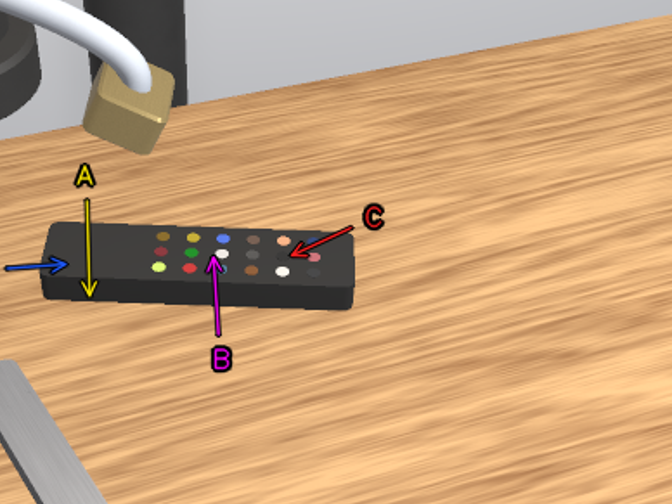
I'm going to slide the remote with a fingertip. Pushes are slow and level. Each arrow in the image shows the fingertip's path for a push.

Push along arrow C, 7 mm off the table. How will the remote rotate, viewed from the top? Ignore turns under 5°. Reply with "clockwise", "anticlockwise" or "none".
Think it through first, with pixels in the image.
The push goes from (351, 227) to (291, 255).
In the image, it goes mostly left.
The center of mass is at (199, 265).
The push's line passes below the center of mass.
Pushing left, below the center of mass, turns it clockwise.
Answer: clockwise
